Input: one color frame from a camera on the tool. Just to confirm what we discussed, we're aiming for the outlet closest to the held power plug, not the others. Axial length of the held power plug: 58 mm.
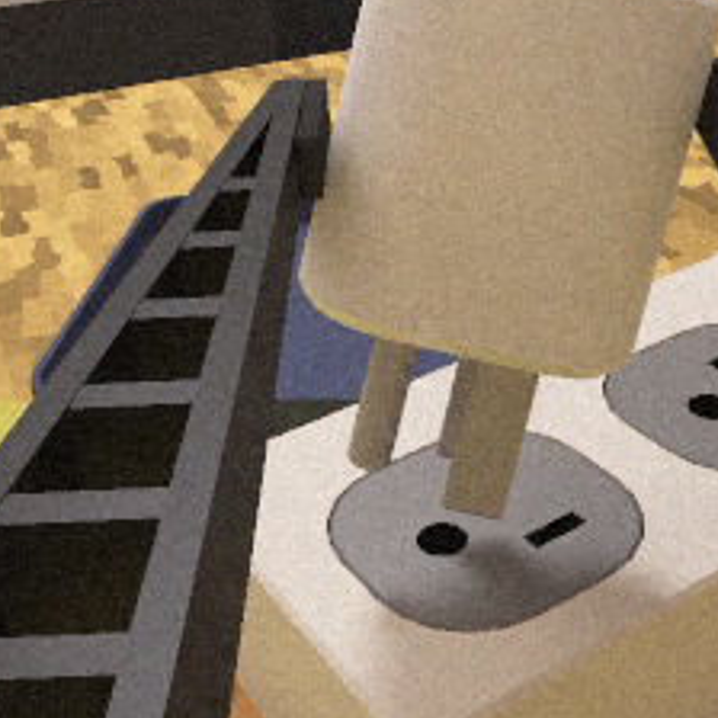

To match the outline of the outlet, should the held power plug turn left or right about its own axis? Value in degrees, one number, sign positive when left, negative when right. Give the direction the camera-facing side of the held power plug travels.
-33
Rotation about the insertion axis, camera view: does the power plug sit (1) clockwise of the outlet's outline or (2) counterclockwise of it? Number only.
1
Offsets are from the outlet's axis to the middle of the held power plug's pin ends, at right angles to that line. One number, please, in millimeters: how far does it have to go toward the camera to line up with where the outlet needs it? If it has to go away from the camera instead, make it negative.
-5 mm
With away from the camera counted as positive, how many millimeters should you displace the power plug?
5 mm
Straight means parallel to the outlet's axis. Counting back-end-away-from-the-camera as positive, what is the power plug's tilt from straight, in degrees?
12 degrees
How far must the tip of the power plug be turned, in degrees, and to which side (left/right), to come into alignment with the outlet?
17 degrees, right
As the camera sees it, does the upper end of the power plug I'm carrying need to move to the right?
No
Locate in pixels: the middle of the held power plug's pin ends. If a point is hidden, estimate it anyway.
(420, 475)
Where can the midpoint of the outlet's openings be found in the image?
(484, 518)
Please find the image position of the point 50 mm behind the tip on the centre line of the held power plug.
(534, 25)
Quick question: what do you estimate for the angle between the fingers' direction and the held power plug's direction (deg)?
103°
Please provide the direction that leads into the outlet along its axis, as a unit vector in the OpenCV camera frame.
[0.06, 0.94, 0.32]
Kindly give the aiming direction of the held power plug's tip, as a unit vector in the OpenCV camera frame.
[-0.23, 0.96, 0.13]
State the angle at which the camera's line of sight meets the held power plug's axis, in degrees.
66°
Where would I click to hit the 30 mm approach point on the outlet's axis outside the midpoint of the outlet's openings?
(474, 283)
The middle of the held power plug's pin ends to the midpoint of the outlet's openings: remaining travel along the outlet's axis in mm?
10 mm
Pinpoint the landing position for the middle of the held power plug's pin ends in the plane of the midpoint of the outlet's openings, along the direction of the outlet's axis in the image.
(425, 551)
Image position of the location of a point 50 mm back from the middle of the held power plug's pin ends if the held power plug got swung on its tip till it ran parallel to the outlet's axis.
(393, 31)
